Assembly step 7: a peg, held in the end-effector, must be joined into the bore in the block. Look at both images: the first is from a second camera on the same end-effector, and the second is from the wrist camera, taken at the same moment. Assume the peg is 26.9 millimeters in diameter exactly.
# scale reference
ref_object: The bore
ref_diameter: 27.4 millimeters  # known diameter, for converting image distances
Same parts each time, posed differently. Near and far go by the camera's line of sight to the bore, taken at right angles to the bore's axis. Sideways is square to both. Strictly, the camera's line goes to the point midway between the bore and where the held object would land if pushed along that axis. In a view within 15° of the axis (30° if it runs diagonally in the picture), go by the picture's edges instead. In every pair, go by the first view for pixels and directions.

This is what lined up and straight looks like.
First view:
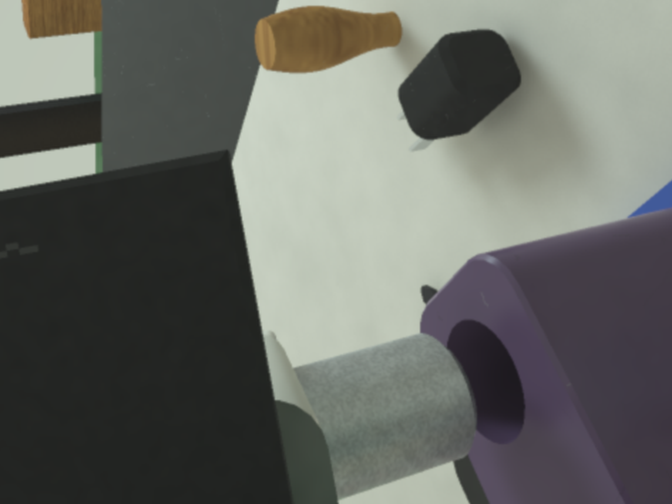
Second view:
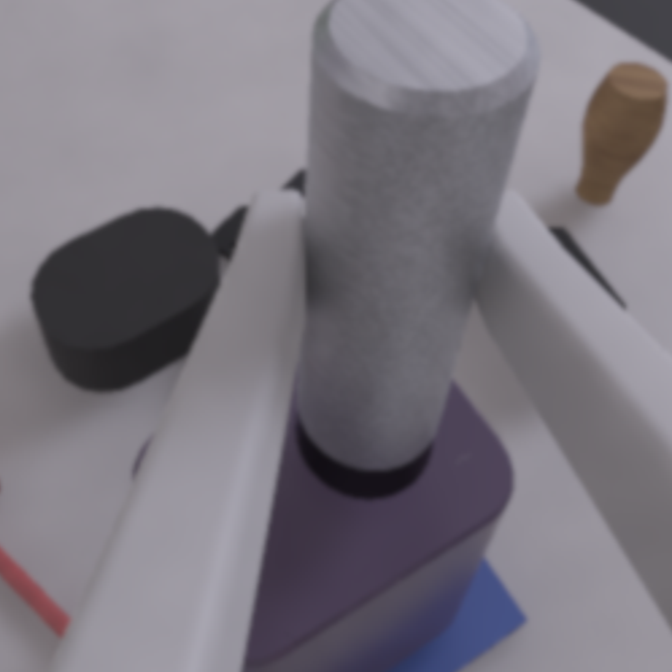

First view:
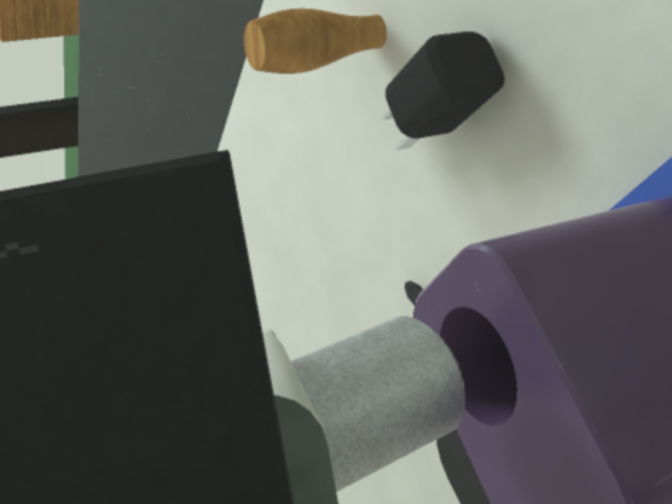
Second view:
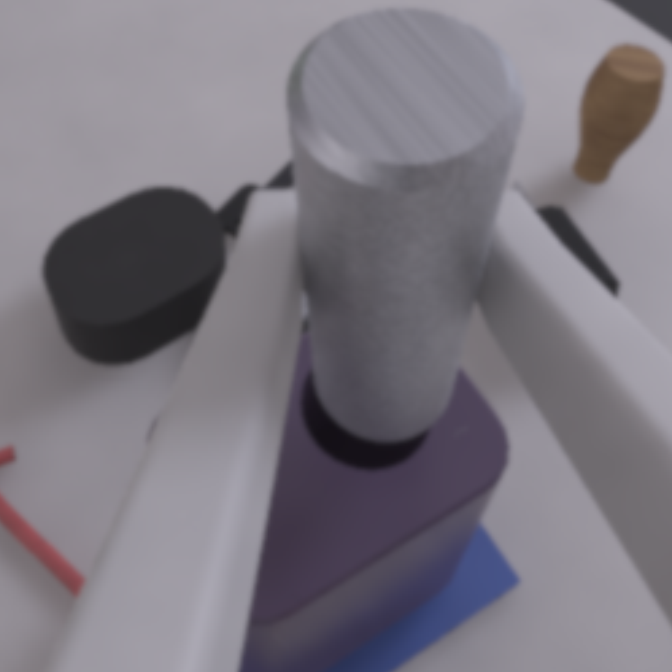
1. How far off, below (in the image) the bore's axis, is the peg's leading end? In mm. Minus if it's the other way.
-2.0
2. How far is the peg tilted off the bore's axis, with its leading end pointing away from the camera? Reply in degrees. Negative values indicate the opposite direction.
5
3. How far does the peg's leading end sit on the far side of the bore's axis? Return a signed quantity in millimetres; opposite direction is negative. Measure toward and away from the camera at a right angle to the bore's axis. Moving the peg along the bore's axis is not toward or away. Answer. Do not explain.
-0.9
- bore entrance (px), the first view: (475, 365)

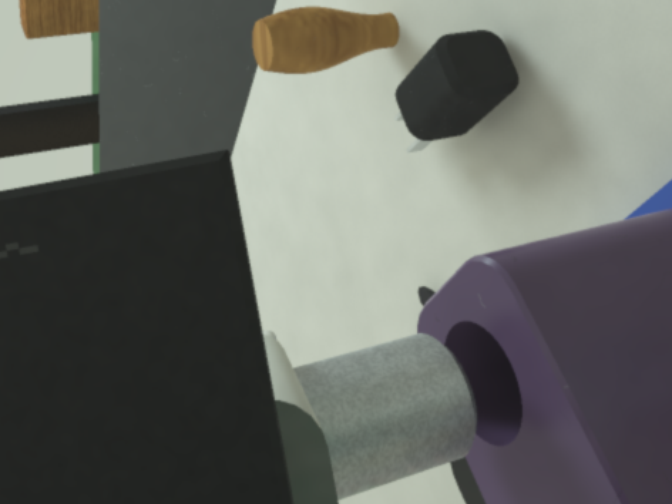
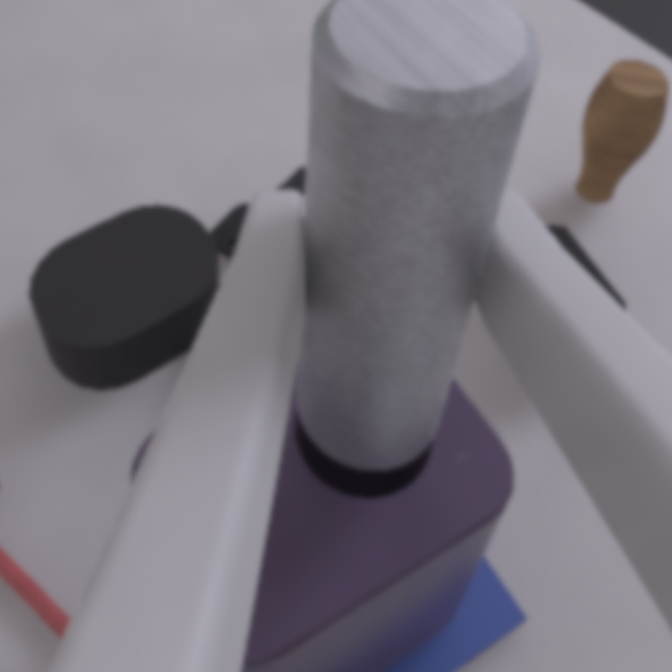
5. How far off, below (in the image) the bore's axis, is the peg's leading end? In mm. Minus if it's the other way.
-0.2
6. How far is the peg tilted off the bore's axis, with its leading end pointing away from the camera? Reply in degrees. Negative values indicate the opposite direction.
0
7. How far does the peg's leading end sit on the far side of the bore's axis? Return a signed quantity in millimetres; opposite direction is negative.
0.1
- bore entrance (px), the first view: (480, 382)

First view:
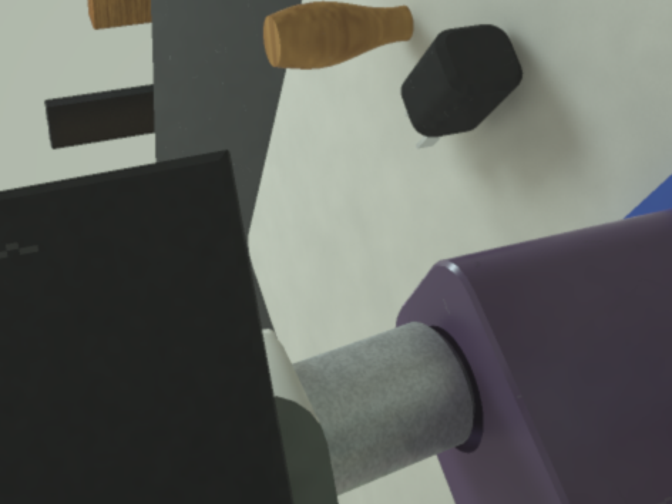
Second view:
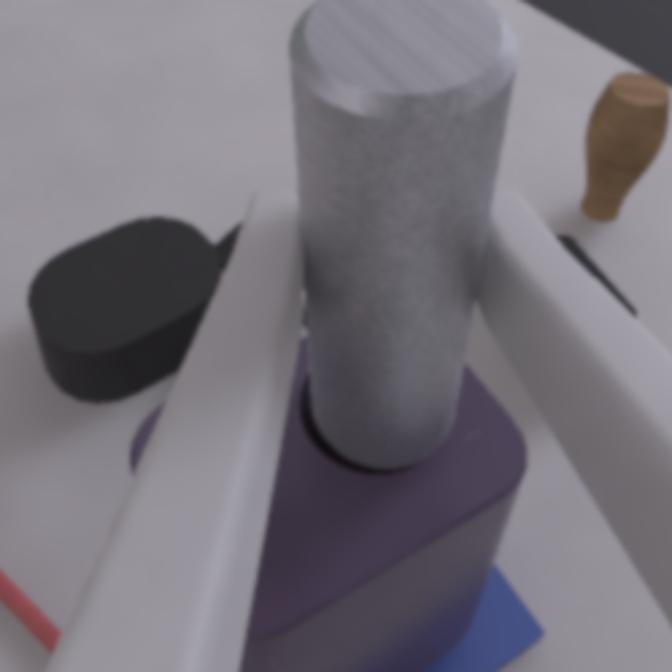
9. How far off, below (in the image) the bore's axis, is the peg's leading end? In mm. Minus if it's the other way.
-2.1
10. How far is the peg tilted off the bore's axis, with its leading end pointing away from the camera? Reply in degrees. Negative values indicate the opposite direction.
4
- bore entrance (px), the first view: (448, 388)
